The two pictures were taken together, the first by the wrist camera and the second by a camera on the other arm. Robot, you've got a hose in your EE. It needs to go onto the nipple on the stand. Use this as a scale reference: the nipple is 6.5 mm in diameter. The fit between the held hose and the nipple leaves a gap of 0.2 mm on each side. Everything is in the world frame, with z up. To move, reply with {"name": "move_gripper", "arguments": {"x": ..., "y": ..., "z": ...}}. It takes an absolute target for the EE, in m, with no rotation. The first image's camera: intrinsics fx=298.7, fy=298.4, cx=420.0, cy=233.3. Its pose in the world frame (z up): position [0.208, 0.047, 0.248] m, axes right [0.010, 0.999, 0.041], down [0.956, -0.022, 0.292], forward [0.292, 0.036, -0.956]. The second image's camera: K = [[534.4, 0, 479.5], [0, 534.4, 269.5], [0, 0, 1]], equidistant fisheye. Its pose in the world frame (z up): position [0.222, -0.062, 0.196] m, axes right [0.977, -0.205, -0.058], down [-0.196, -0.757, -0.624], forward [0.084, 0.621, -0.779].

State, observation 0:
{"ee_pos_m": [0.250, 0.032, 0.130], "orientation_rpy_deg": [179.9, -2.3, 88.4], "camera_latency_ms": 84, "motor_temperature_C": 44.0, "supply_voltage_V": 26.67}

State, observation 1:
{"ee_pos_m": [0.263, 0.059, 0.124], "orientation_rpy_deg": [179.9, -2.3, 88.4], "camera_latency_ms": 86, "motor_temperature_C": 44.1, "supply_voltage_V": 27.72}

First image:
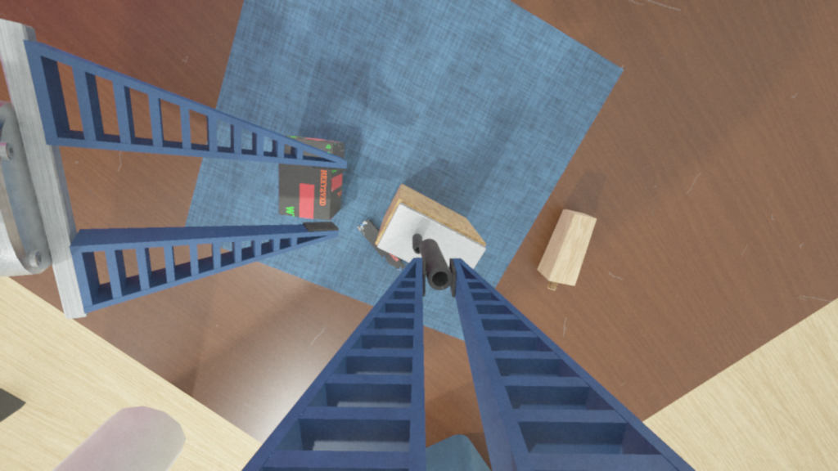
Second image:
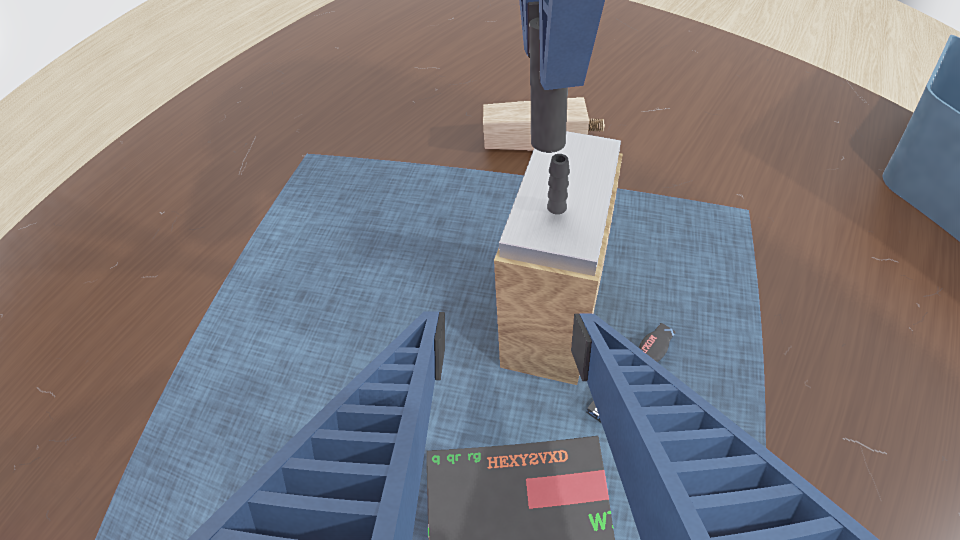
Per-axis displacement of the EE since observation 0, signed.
[0.013, 0.027, -0.006]
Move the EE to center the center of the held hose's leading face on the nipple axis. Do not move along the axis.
{"name": "move_gripper", "arguments": {"x": 0.265, "y": 0.053, "z": 0.124}}
